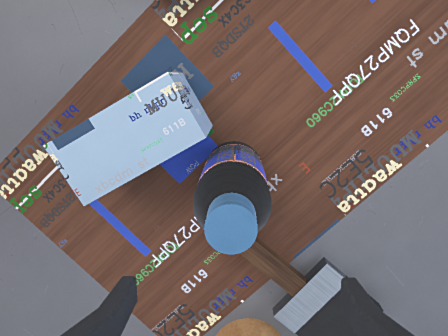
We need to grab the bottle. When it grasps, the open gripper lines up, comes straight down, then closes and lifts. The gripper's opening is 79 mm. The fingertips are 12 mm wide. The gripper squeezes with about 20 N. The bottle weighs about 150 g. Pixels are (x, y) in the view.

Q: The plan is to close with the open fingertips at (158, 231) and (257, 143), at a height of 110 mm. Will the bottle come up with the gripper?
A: No
